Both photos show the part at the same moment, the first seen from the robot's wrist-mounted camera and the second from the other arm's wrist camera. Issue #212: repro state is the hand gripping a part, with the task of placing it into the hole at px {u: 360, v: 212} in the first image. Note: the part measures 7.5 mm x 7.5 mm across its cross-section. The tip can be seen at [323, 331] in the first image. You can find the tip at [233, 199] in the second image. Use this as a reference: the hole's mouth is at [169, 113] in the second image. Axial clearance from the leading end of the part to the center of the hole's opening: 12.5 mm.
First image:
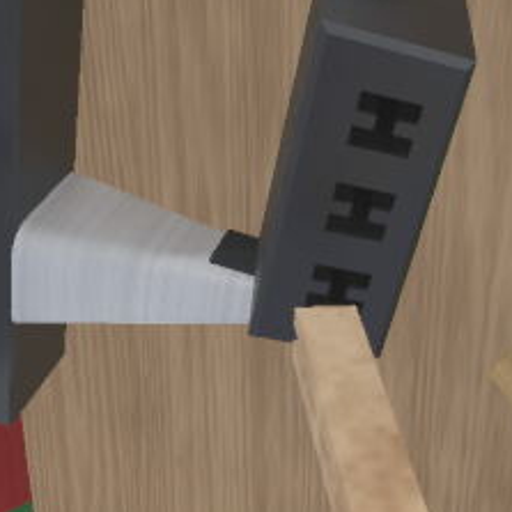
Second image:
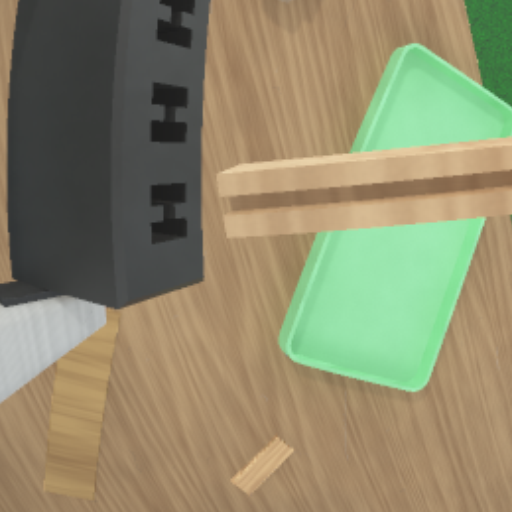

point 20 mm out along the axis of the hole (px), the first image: [360, 307]
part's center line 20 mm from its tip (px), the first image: [353, 430]
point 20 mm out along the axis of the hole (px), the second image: [296, 112]
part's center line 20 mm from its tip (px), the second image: [393, 185]
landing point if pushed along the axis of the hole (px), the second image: [158, 193]
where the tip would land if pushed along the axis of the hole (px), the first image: [326, 272]

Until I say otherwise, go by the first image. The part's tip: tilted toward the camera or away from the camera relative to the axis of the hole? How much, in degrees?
5 deg away

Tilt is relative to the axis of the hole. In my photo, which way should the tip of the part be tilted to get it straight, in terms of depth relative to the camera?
Toward the camera

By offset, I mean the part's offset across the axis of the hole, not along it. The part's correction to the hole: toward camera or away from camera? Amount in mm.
Toward camera, 9.9 mm.

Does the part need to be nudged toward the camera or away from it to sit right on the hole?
Toward it

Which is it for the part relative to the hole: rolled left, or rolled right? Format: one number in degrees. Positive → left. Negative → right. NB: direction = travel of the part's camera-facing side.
8

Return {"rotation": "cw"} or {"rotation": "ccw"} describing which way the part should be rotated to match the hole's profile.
{"rotation": "cw"}
